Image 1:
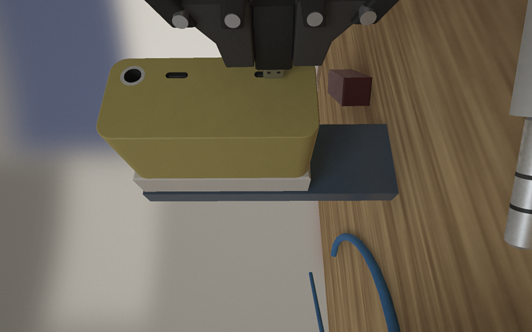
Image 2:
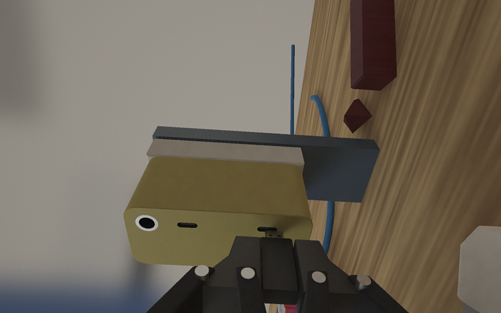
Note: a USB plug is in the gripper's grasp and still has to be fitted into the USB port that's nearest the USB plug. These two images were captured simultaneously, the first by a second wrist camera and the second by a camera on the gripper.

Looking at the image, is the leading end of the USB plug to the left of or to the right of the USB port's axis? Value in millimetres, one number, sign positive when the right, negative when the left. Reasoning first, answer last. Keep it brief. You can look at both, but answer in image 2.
Tip at [274, 232], USB port at [267, 229]
Gap along the axis ≈ 0.3 mm
Pushed straight in, it lands at [274, 232]
Its miss has a component of 6.7 px to the right
Scale that way ≈ 2.29 px/mm
Offset = 6.7 / 2.29 = 2.9 mm
Answer: 2.9

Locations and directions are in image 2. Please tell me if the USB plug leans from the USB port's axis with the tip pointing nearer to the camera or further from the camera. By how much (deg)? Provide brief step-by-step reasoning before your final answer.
If it were straight, the USB plug would be seen about 48° from end-on
It's seen about 43° from end-on
Its back end leans 48 - 43 = 5° nearer to the camera, so its tip points further from the camera
Answer: further, 5°

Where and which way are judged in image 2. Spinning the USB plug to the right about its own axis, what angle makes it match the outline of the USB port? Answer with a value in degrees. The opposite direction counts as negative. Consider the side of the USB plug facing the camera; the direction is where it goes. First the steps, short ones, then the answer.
Across its tip, its midline runs from [264, 232] to [283, 233]
Matched to the USB port, that would run from [264, 232] to [283, 233]
So it's rolled about 0°
Answer: 0

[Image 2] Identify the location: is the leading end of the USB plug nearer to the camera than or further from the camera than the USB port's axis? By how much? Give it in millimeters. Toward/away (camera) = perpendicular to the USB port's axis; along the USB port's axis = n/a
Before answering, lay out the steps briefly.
Image 2: tip at [274, 232], USB port at [267, 229]
Image 1: tip at [273, 76], USB port at [265, 74]
Let g be the gap along the axis, d the offset away from image 2's camera, and s the offset to the right in image 2
s ≈ 2.9 mm
In image 2 it looks 1.4 mm out along the axis: 0.73 g + 0.68 d - 0.01 s = 1.4
In image 1 it looks -1.0 mm out along the axis: 0.64 g - 0.76 d + 0.09 s = -1.0
Solving: g = 0.2 mm, d = 1.9 mm
Answer: further, 1.9 mm
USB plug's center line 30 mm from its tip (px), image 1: [273, 5]
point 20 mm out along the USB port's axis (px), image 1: [264, 34]
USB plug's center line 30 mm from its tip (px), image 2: [279, 291]
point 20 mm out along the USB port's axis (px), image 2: [269, 269]
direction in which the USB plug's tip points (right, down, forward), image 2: [0.01, -0.48, 0.88]
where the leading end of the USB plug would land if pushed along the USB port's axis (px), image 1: [273, 77]

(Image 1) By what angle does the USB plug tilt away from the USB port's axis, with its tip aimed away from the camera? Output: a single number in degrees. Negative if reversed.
-5

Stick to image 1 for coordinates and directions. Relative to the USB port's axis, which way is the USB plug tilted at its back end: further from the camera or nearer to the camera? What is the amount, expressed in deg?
further, 5°

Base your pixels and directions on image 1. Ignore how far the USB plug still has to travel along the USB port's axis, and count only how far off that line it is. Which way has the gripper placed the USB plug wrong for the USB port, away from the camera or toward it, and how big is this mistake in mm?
Toward the camera, 1.4 mm.
